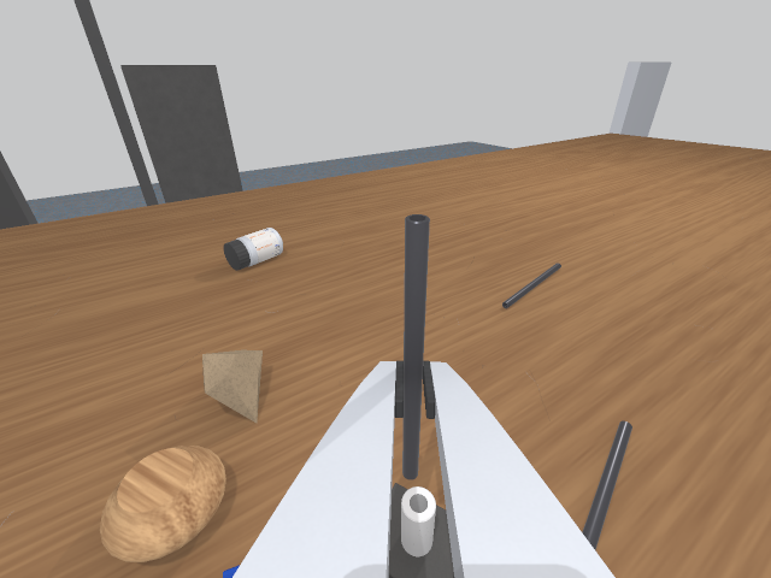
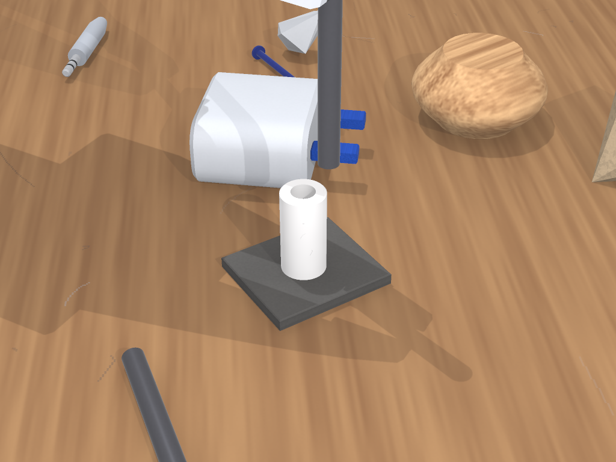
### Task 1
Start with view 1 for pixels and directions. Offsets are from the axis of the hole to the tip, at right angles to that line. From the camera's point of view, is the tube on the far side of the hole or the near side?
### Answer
The far side

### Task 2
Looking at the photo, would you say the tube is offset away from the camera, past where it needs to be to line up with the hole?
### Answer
Yes

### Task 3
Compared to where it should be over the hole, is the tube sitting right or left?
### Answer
left

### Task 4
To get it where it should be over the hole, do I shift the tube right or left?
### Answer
right

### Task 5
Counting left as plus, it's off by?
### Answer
3.8 mm
